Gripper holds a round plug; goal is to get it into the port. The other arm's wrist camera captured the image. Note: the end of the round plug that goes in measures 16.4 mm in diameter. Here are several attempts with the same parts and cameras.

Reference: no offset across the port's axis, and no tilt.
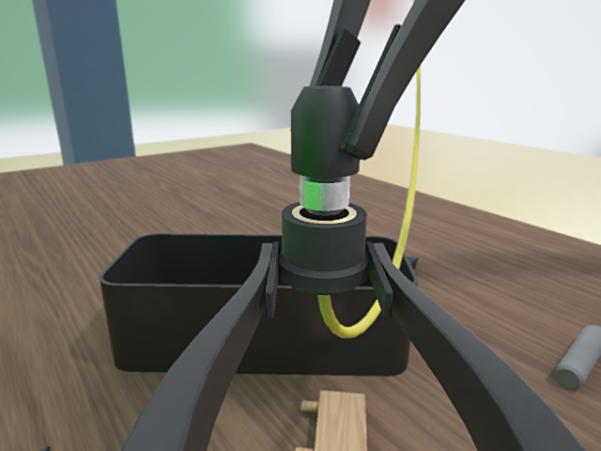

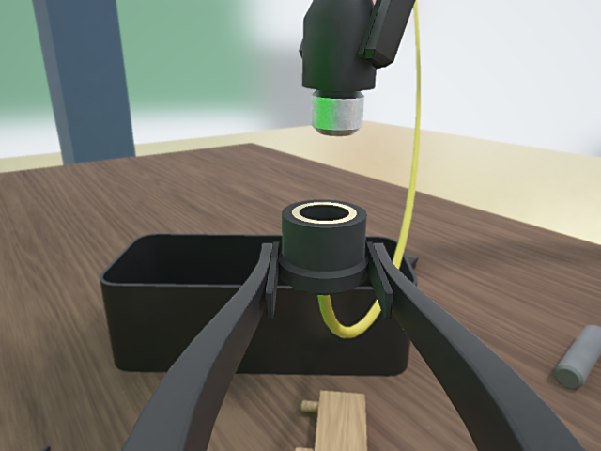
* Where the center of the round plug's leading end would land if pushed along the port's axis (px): (333, 211)

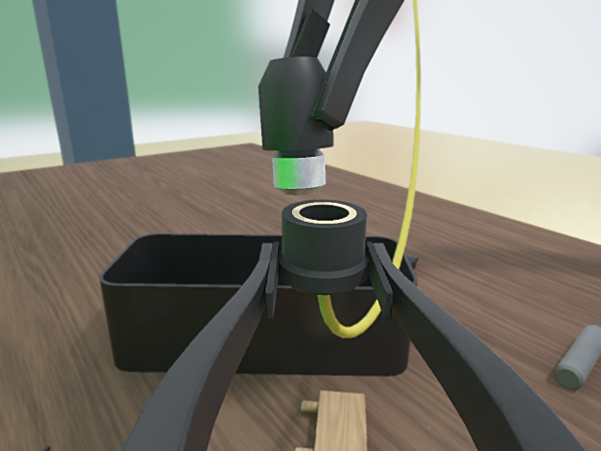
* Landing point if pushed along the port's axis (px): (300, 218)

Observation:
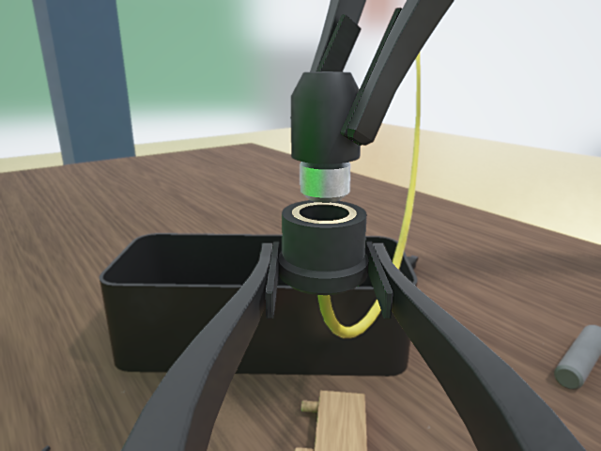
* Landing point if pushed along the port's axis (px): (324, 212)

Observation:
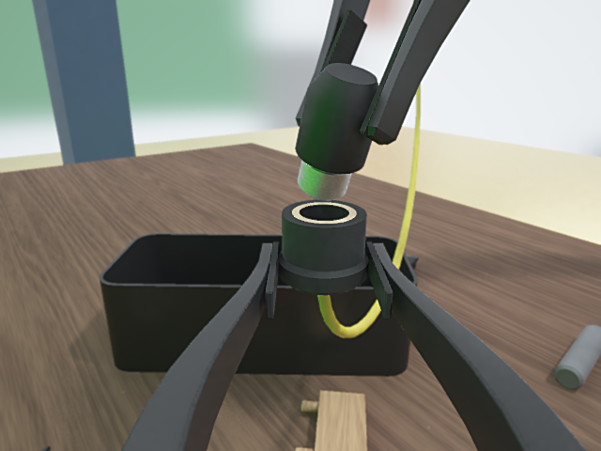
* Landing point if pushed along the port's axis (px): (320, 213)

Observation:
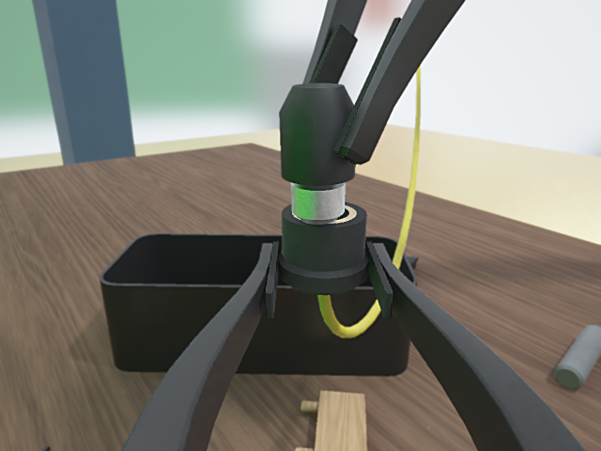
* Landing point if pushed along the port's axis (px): (317, 223)

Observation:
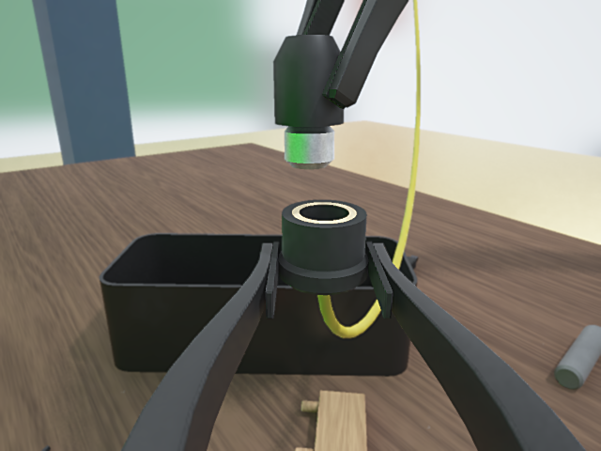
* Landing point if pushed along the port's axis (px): (308, 209)

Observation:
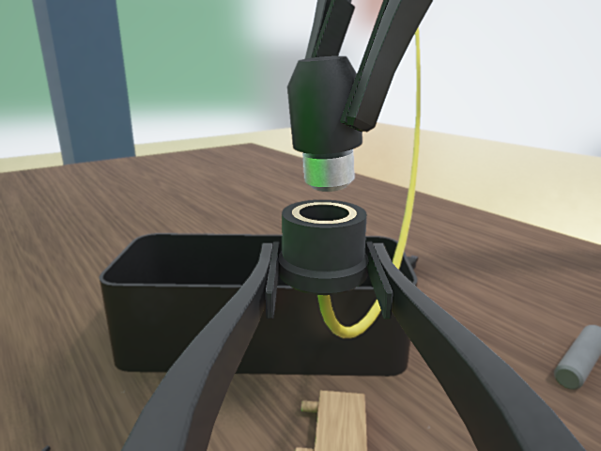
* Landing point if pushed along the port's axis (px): (329, 212)
